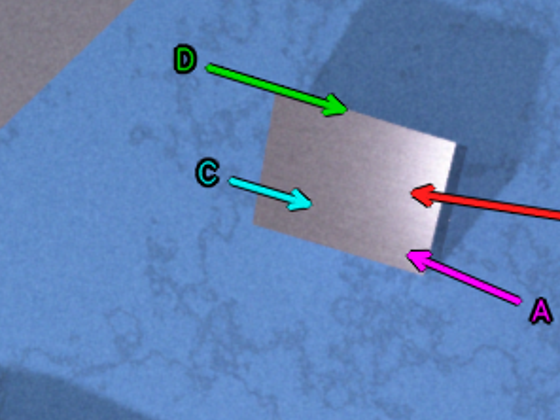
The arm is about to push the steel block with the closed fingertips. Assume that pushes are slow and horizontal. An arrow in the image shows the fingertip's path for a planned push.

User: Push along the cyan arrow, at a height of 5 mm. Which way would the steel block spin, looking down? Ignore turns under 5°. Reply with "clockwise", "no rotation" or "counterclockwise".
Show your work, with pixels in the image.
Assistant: The push goes from (231, 181) to (307, 203).
In the image, it goes mostly right.
The center of mass is at (363, 184). Projected to the push's height, it's at (369, 184).
The push's line passes below the center of mass.
Pushing right, below the center of mass, turns it counterclockwise.
Answer: counterclockwise
